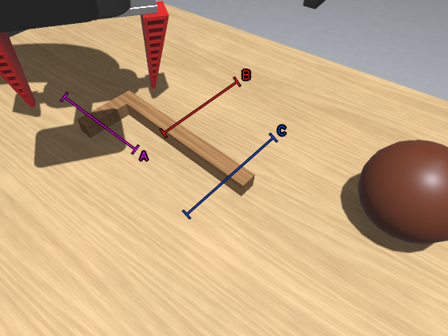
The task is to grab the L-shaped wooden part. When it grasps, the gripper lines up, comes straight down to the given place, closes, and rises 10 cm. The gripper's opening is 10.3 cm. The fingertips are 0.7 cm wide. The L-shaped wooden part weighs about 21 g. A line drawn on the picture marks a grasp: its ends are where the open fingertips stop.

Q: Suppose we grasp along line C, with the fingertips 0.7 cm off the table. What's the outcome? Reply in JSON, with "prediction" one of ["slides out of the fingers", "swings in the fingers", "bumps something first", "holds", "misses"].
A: {"prediction": "holds"}
